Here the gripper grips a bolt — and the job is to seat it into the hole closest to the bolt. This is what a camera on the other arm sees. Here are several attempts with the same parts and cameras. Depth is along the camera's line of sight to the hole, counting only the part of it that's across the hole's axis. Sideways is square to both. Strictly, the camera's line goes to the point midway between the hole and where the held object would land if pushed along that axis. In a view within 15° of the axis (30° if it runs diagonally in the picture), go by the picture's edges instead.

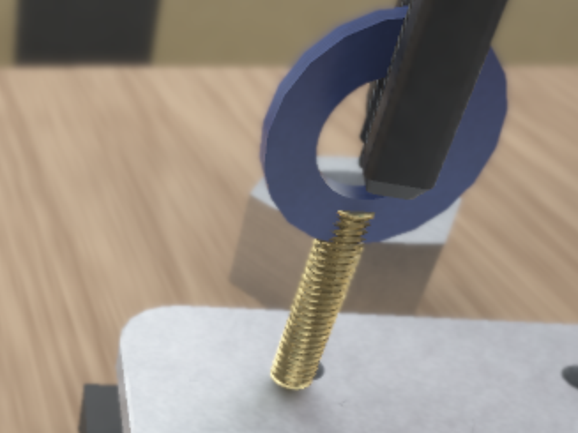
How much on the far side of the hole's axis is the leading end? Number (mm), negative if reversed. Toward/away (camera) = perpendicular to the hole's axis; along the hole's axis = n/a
-3.0

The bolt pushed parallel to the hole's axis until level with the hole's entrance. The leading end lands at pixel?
(290, 378)

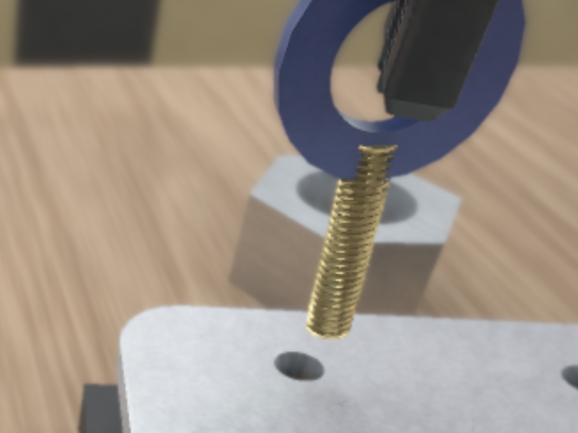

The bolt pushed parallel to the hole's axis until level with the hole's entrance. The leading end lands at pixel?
(313, 368)

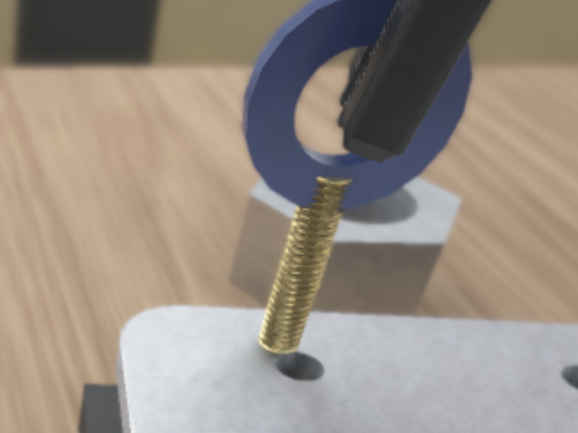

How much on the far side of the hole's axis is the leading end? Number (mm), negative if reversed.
3.5

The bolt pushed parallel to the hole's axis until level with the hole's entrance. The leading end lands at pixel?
(277, 344)

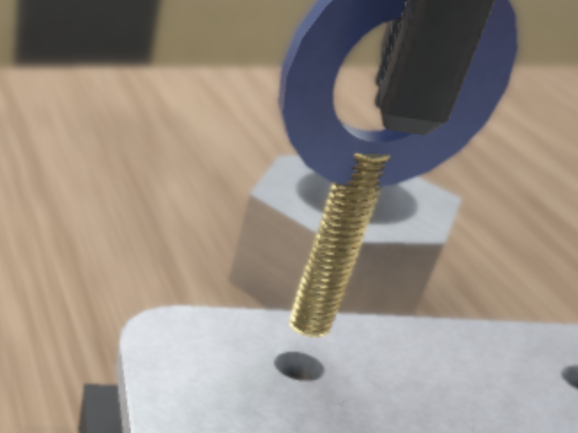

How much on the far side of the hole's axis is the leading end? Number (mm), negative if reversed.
4.1

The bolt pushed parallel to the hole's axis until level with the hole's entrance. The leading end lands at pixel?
(302, 347)

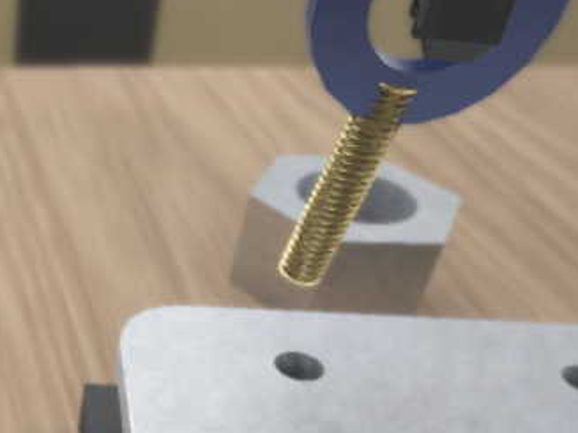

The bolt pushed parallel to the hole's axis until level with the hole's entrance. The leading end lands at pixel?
(272, 360)
